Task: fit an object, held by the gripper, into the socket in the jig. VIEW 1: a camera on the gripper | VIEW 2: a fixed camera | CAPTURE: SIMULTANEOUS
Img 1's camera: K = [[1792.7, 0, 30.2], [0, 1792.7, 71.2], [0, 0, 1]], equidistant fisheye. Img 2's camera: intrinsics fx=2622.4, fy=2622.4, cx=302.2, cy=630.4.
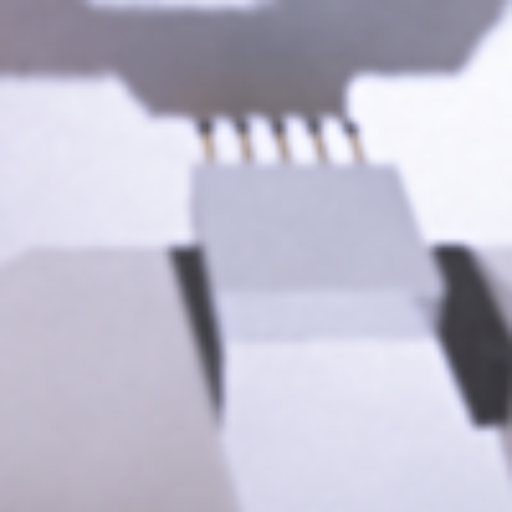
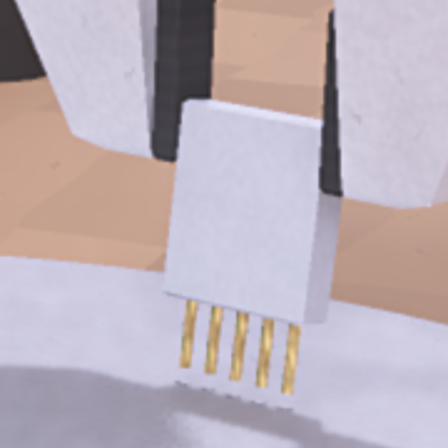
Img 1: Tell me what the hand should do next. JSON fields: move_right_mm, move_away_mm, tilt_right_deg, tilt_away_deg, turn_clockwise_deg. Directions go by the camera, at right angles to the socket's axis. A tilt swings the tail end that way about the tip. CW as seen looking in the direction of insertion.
{"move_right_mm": 0.0, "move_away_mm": 0.0, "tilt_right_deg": 0, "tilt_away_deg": 0, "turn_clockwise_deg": 0}
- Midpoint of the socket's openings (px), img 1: (279, 130)
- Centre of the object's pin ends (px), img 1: (281, 139)
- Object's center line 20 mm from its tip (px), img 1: (323, 304)
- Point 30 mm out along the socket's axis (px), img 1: (344, 394)
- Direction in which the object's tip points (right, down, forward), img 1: [0.00, -0.45, 0.89]
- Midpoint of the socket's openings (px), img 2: (233, 395)
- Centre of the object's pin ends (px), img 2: (235, 380)
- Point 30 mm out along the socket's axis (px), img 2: (278, 20)
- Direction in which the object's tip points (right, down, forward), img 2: [-0.12, 0.95, 0.27]
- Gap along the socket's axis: 1.3 mm
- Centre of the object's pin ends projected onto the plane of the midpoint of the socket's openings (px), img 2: (233, 395)
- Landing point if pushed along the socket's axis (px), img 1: (278, 130)
